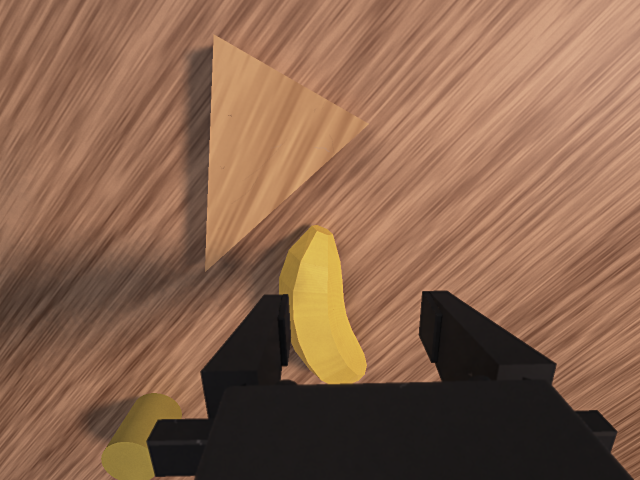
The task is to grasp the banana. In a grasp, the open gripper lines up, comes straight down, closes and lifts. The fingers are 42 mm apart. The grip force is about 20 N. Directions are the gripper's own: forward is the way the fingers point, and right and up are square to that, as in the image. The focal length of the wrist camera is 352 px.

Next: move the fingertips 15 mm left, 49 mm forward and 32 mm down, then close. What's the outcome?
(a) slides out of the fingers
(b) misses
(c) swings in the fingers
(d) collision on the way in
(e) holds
b

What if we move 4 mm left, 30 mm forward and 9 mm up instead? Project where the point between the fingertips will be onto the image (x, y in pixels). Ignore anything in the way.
[338, 254]

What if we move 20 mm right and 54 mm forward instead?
[387, 252]

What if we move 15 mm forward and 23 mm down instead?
[350, 346]

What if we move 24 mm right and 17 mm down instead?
[424, 356]

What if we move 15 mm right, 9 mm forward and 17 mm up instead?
[396, 255]

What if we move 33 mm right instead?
[458, 312]

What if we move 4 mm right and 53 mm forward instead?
[353, 254]

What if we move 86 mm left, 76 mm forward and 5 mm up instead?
[177, 233]
